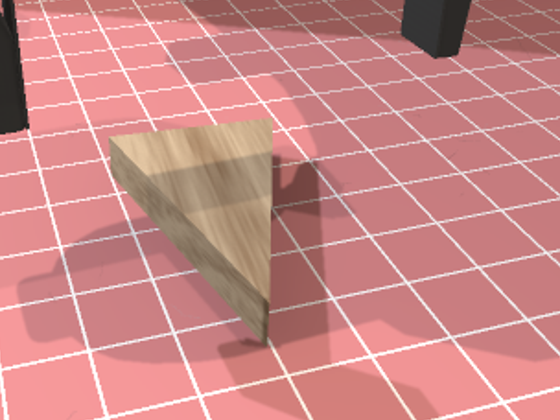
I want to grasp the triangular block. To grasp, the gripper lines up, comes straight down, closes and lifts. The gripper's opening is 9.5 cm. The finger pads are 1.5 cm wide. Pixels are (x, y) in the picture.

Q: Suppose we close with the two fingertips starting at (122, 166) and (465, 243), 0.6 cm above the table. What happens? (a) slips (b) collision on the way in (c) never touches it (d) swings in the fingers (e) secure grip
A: b
